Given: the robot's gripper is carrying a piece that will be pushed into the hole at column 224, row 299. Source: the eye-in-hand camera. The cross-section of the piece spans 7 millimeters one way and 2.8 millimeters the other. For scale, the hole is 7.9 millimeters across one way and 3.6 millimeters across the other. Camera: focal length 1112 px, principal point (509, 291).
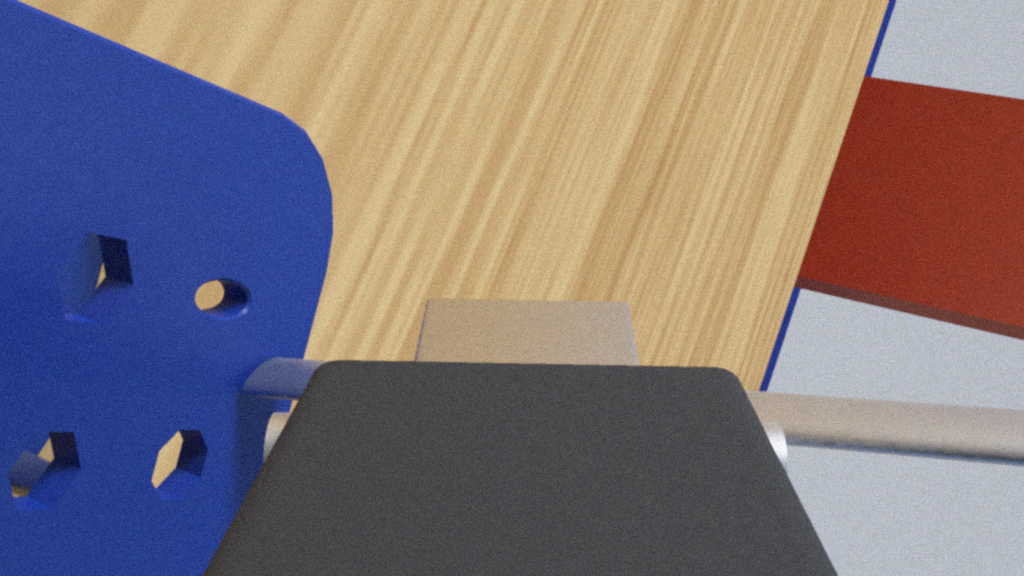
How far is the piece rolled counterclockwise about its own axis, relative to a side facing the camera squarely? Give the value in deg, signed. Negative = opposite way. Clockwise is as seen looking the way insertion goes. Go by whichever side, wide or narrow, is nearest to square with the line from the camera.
31
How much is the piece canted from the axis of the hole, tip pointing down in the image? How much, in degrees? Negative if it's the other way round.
11
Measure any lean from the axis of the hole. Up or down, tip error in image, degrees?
Down 11°
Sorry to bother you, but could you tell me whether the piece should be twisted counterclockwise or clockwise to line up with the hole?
Clockwise
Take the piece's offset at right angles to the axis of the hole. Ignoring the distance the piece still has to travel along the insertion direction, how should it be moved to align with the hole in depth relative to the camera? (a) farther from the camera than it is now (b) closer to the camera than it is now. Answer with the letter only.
b
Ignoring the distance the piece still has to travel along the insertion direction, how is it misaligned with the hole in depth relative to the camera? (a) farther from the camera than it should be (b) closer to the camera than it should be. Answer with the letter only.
a
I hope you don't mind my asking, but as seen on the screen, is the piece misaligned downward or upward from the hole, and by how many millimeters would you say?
Downward, 6.3 mm
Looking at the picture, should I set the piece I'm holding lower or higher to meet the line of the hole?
higher
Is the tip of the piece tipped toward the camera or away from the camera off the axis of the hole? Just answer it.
away
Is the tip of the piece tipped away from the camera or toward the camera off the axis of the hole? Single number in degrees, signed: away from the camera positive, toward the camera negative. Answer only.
3
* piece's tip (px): (261, 376)
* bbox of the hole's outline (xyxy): [197, 281, 249, 317]
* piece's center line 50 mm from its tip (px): (726, 413)
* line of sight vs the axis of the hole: 51°
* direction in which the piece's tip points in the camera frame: [-0.89, -0.03, 0.45]
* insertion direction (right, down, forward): [-0.87, -0.23, 0.43]
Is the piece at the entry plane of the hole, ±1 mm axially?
yes
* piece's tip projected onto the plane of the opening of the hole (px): (258, 375)
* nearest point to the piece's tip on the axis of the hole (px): (228, 300)
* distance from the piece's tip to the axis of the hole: 11.3 mm
